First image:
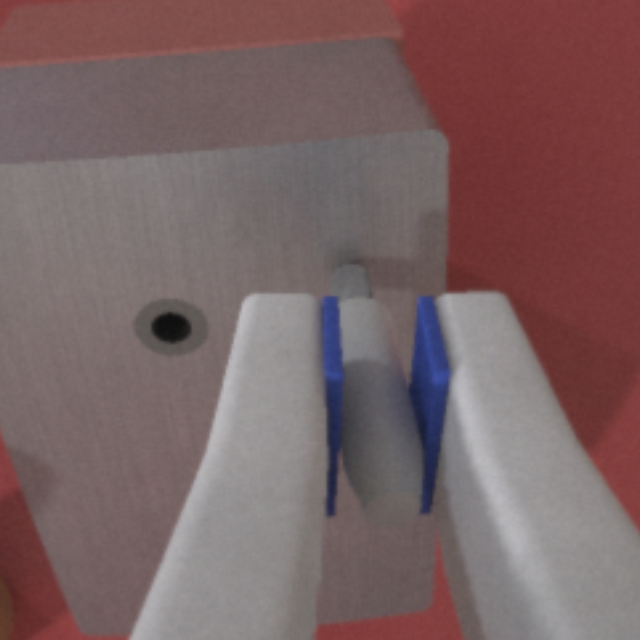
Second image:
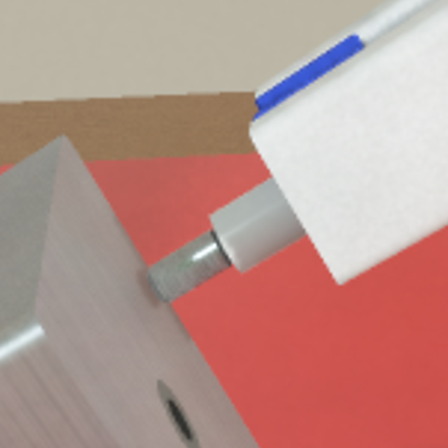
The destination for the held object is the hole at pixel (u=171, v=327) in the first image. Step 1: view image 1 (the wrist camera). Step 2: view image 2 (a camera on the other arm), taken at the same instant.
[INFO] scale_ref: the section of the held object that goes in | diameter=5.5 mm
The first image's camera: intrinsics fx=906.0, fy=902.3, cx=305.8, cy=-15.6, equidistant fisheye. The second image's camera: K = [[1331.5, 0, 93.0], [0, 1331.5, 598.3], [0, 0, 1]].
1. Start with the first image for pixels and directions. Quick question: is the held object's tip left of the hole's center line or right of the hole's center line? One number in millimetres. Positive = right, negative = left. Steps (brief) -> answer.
Tip at (349, 277), hole at (171, 327)
Gap along the axis ≈ 1.6 mm
Pushed straight in, it lands at (347, 270)
Its miss has a component of 180.9 px right
Scale that way ≈ 7.08 px/mm
Offset = 180.9 / 7.08 = 25.6 mm
=> +25.6
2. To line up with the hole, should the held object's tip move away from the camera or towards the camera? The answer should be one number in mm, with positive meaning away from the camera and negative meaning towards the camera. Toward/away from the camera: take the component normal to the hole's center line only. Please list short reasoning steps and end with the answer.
The first image: tip at (349, 277), hole at (171, 327)
The second image: tip at (154, 288), hole at (179, 419)
Let g be the gap along the axis, d the offset away from the first image's camera, and s the offset to the right in the first image
s ≈ 25.5 mm
In the first image it looks -8.3 mm out along the axis: 0.62 g + 0.77 d - 0.12 s = -8.3
In the second image it looks 5.4 mm out along the axis: 0.98 g + 0.07 d + 0.17 s = 5.4
Solving: g = 1.7 mm, d = -8.1 mm
=> +8.1
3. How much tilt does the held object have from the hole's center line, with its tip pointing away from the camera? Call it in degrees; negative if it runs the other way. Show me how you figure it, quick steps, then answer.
If it were straight, the held object would be seen about 36° from end-on
It's seen about 35° from end-on
Its back end leans 36 - 35 = 1° towards the camera, so its tip points away from the camera
=> +1
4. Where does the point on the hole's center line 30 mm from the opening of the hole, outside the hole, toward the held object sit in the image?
(163, 480)
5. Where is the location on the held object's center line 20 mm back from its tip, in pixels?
(366, 368)
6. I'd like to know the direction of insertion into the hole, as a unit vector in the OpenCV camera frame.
[-0.09, -0.29, 0.95]
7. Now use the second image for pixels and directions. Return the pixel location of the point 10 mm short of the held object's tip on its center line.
(219, 248)
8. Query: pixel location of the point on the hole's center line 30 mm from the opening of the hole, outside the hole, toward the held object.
(409, 292)
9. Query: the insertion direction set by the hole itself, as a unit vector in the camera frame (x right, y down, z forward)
[-0.85, 0.44, 0.30]
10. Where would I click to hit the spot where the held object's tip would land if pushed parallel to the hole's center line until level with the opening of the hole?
(144, 294)
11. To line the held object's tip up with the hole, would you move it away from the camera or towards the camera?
towards
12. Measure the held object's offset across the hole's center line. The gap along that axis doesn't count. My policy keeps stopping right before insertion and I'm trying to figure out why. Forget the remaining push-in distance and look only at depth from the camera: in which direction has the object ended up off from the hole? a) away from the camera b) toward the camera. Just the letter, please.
a
